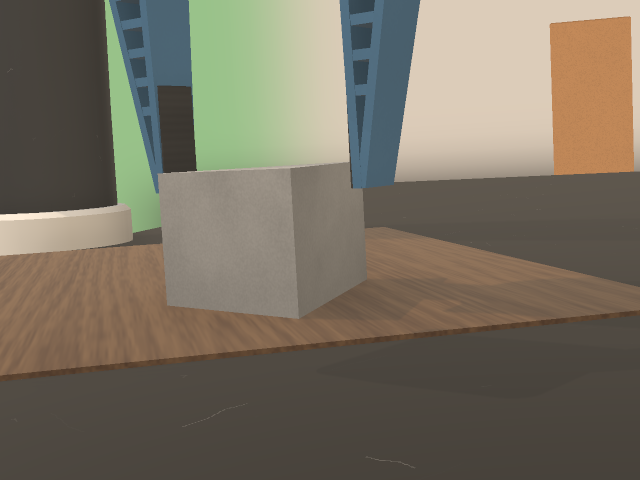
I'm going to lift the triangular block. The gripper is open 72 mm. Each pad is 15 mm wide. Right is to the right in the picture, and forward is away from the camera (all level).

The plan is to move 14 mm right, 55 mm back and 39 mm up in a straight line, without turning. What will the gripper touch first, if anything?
Nothing
